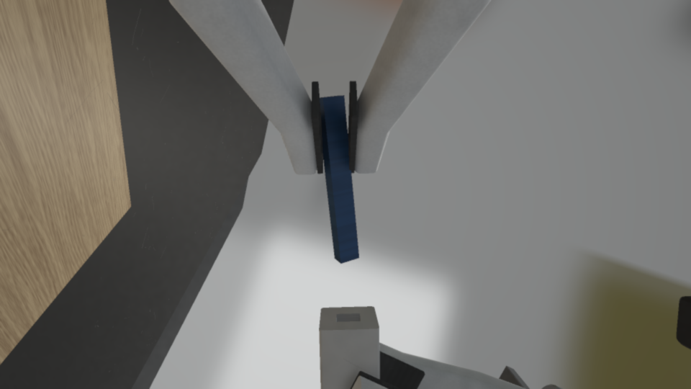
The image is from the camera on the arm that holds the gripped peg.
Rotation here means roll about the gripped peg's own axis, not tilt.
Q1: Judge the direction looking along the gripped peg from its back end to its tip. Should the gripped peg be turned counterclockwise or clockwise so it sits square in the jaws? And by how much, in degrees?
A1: clockwise, 25 degrees

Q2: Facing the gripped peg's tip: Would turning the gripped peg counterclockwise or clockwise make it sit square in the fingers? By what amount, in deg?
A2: counterclockwise, 25 degrees
